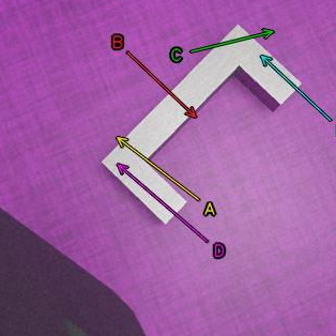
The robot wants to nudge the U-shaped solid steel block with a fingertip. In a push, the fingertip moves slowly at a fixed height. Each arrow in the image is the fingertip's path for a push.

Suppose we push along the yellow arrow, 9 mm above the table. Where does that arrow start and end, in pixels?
From [198, 199] to [117, 137]

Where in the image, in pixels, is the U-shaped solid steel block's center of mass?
[191, 117]

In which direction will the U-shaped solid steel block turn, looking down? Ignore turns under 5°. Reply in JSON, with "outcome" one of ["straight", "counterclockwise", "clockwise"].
{"outcome": "clockwise"}
